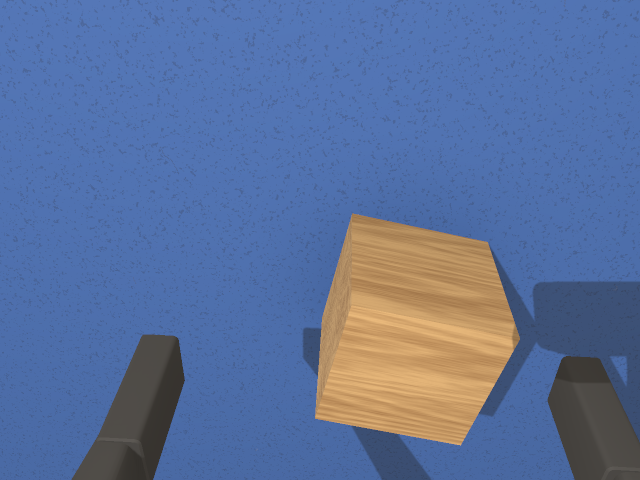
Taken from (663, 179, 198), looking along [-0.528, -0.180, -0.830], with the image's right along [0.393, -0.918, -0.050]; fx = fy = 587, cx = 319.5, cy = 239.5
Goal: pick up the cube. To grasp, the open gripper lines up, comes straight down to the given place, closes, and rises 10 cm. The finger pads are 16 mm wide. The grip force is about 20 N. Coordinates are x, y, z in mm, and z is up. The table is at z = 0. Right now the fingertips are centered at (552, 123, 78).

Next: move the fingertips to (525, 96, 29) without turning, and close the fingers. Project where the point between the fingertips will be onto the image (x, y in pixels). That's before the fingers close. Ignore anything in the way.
(398, 340)

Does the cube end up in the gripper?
Yes
